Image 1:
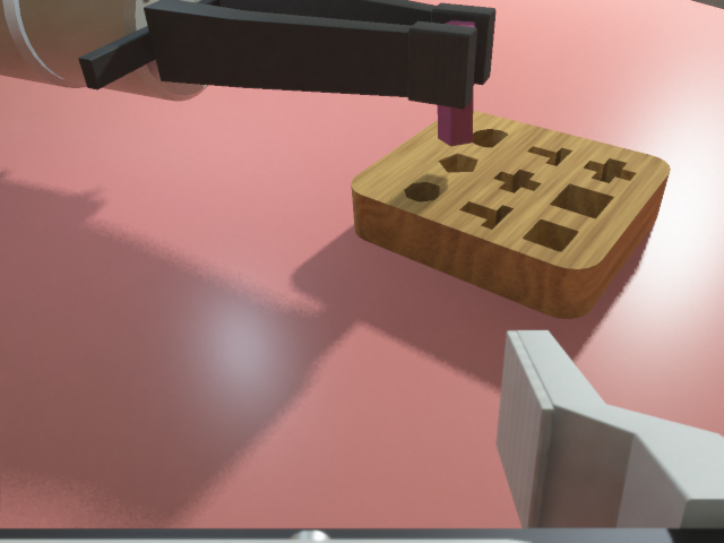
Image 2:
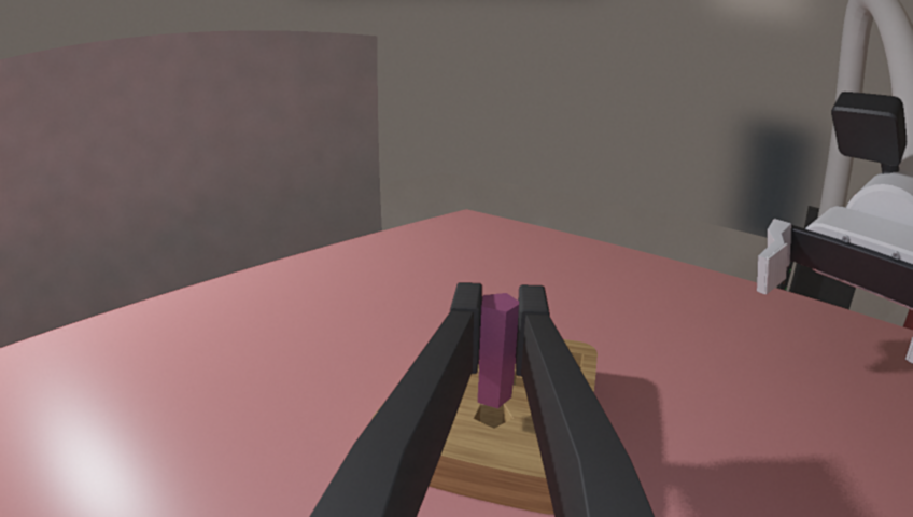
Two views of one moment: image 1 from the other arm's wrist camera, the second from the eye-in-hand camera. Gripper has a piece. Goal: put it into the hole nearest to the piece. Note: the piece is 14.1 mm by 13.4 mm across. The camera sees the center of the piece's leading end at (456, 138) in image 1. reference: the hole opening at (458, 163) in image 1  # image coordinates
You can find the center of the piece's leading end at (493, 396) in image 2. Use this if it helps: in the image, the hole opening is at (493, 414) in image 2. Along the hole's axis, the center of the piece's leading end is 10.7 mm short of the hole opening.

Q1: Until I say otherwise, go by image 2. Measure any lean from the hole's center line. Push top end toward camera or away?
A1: away
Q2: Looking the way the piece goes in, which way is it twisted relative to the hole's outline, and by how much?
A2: Counterclockwise, 13°
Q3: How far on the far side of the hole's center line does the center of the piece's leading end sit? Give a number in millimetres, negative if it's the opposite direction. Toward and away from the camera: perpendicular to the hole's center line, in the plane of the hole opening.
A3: -1
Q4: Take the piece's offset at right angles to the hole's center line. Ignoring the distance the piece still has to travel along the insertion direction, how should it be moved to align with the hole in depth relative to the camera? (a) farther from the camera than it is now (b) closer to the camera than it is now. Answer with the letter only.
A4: a
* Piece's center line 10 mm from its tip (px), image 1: (457, 114)
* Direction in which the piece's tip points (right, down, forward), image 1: [0.09, 0.78, 0.62]
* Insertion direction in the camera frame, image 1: [0.06, 0.78, 0.62]
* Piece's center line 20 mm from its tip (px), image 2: (496, 355)
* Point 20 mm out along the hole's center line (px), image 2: (495, 376)
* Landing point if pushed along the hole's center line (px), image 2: (491, 416)
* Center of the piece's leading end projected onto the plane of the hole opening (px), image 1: (456, 162)
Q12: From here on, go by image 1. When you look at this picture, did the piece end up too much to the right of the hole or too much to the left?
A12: left
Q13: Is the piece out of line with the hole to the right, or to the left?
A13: left
